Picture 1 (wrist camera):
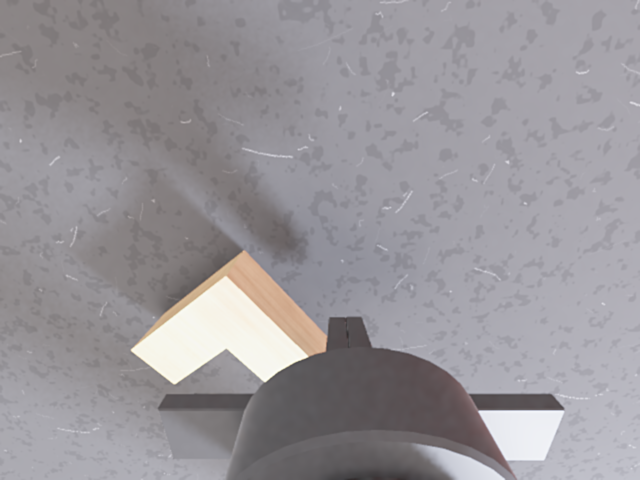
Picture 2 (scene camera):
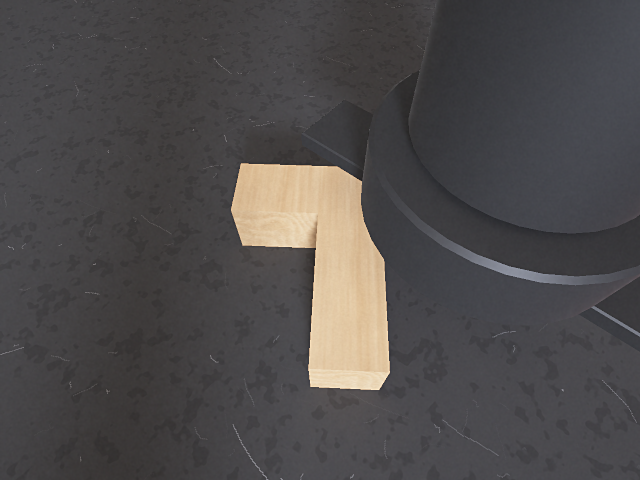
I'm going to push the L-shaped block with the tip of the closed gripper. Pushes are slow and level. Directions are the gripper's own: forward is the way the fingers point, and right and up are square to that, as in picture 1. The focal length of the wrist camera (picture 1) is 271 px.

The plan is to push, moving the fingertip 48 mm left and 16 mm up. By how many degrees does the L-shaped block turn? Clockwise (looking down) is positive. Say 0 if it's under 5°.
-13

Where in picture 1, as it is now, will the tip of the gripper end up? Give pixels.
(245, 300)

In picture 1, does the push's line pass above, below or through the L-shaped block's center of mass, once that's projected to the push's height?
Above it

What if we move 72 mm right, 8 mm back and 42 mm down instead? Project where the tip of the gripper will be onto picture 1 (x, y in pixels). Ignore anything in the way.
(484, 404)
